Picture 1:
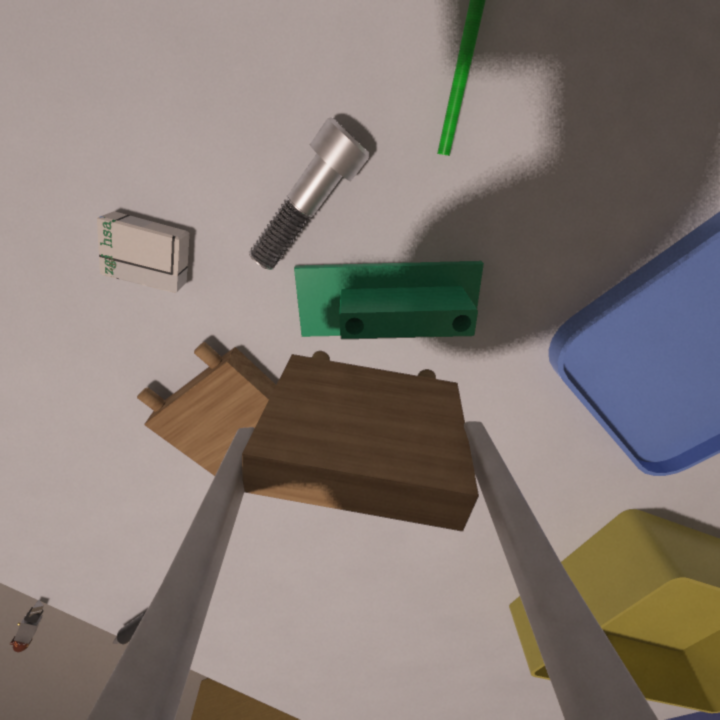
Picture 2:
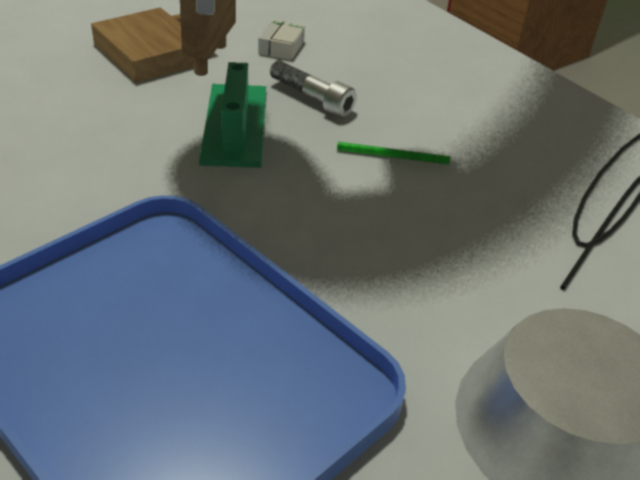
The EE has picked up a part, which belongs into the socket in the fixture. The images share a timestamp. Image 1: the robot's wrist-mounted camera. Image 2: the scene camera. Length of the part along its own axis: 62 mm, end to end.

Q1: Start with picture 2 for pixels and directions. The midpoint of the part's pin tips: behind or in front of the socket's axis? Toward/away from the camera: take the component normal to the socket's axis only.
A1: Behind

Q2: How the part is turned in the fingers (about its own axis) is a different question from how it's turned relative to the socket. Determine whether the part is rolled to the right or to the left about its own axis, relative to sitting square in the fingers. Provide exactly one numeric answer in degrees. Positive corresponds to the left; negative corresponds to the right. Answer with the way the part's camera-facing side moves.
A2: 9

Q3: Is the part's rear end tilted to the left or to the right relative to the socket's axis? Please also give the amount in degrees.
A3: 1° right

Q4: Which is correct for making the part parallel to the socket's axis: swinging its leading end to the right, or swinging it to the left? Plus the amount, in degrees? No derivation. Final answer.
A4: 1° right

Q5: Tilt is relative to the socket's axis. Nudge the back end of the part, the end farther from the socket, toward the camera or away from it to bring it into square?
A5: Toward the camera

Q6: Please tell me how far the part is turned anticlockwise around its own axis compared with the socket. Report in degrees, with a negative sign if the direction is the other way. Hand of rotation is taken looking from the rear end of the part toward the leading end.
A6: -9

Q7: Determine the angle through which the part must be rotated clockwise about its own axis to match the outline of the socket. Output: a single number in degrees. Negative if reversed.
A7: -9

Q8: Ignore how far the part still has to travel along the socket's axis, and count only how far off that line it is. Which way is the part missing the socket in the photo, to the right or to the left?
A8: It's missing it to the left.

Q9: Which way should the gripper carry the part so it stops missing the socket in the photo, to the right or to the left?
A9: It should carry it to the right.
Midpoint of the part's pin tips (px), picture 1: (373, 366)
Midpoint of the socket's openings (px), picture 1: (408, 324)
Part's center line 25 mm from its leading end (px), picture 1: (368, 406)
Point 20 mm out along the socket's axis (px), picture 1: (415, 350)
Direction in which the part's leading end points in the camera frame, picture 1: [0.10, -0.52, 0.85]
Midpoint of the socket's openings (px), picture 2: (235, 85)
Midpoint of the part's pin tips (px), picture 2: (211, 59)
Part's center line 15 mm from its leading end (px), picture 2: (210, 32)
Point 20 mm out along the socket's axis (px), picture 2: (235, 51)
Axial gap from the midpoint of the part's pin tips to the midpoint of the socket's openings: 7.5 mm
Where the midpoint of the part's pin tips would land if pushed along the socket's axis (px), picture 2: (211, 72)
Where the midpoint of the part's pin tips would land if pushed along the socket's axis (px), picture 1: (373, 356)

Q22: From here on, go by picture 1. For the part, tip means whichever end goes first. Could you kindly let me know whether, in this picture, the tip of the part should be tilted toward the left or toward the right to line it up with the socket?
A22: The tip should be tilted toward the left.

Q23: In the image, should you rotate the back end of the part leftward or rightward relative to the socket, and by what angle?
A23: Rightward, 7°
